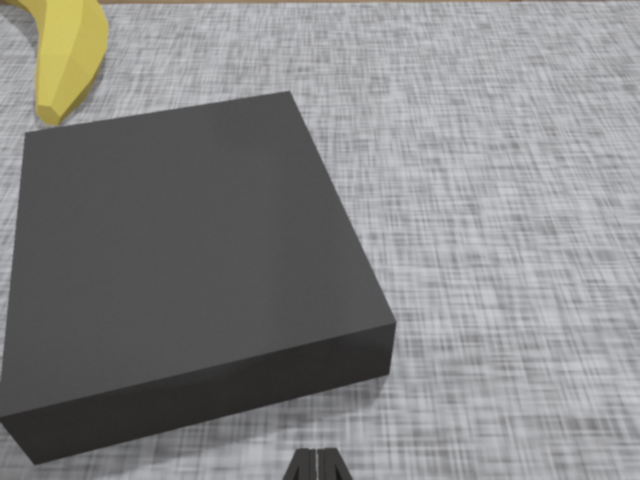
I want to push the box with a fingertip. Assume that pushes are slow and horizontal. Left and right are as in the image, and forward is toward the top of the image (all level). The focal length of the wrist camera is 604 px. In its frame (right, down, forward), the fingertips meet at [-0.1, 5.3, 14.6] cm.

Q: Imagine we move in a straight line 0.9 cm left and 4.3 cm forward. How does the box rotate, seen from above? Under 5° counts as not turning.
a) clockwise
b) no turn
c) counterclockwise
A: c

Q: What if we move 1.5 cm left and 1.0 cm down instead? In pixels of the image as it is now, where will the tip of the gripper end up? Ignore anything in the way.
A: [257, 476]
